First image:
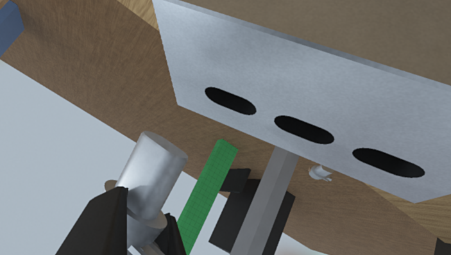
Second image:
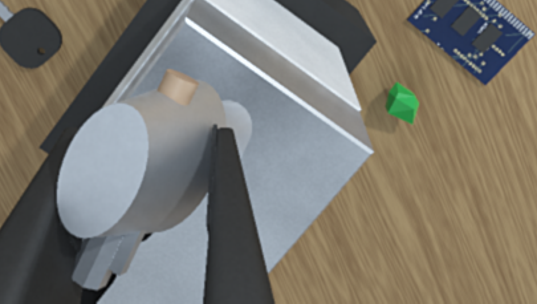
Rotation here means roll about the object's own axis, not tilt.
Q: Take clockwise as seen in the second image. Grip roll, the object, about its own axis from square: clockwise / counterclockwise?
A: clockwise
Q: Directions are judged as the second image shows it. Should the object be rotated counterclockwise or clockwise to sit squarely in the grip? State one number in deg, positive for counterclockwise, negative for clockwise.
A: 27
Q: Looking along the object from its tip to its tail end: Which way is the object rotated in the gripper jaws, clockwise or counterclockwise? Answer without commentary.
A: counterclockwise
